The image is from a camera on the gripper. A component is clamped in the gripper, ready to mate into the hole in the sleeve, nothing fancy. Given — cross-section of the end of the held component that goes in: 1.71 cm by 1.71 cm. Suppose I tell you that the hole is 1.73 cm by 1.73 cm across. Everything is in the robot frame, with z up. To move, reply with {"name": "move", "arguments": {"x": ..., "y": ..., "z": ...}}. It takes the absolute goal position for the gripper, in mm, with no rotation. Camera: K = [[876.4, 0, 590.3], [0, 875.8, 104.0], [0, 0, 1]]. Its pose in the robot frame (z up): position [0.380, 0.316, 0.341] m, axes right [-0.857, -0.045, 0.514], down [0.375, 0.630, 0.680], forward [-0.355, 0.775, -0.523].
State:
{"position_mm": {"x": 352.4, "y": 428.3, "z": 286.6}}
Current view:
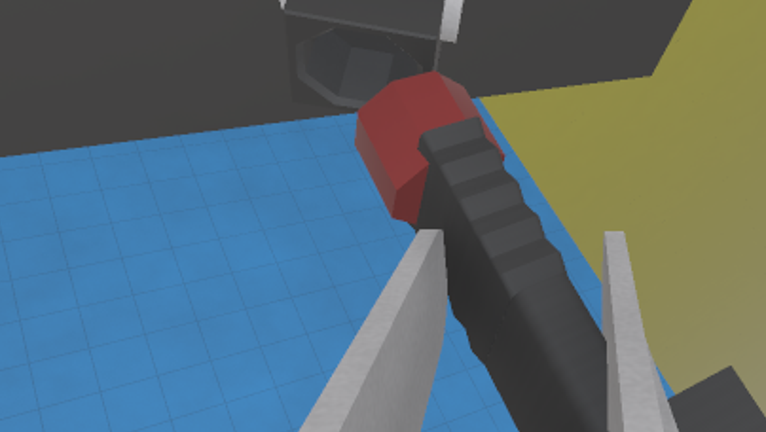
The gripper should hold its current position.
{"name": "move", "arguments": {"x": 352.4, "y": 428.3, "z": 286.6}}

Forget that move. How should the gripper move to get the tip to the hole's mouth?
{"name": "move", "arguments": {"x": 356.0, "y": 427.4, "z": 276.6}}
